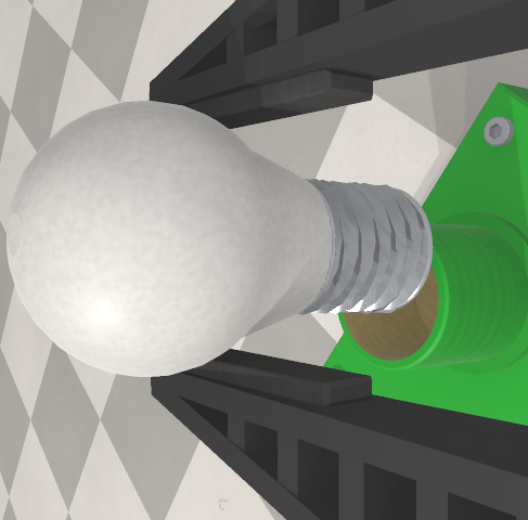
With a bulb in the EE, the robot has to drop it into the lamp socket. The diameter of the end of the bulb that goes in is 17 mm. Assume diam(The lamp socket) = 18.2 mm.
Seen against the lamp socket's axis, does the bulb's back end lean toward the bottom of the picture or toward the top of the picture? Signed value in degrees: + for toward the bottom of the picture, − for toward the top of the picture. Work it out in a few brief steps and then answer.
Leading end at [386, 249]
50 mm back along its center line: [14, 234]
If it were straight, that would be at [20, 245]
The difference has a component of 12.7 px toward the top of the picture
At about 10.38 px/mm, that's 12.7 / 10.38 = 1.2 mm
Its back end leans asin(1.2 / 50) = 1° that way, so its leading end points toward the bottom of the picture
So: -1

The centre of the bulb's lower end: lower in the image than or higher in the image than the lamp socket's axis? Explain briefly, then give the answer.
Leading end at [386, 249], lamp socket at [385, 296]
Gap along the axis ≈ 4.9 mm
Pushed straight in, it lands at [411, 249]
Its miss has a component of 45.9 px toward the top of the picture
Scale that way ≈ 7.21 px/mm
Offset = 45.9 / 7.21 = 6.4 mm
So: Higher

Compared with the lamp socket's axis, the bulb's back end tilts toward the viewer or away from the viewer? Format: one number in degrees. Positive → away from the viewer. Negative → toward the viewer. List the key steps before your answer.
Leading end at [386, 249]
50 mm back along its center line: [14, 234]
If it were straight, that would be at [20, 245]
The difference has a component of 6.9 px away from the viewer
At about 3.61 px/mm, that's 6.9 / 3.61 = 1.9 mm
Its back end leans asin(1.9 / 50) = 2° that way, so its leading end points toward the viewer
So: +2

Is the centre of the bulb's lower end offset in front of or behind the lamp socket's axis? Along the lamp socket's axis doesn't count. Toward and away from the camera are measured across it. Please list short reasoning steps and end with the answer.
Leading end at [386, 249], lamp socket at [385, 296]
Gap along the axis ≈ 4.9 mm
Pushed straight in, it lands at [411, 249]
Its miss has a component of 26.7 px toward the viewer
Scale that way ≈ 5.6 px/mm
Offset = 26.7 / 5.6 = 4.8 mm
So: In front

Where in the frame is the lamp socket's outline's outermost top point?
[384, 231]

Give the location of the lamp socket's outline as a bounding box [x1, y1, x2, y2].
[340, 231, 438, 360]

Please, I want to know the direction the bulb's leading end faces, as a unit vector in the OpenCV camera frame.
[0.86, 0.02, 0.52]

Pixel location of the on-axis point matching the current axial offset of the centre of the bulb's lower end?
[361, 297]

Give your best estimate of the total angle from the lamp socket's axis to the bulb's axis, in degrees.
3°
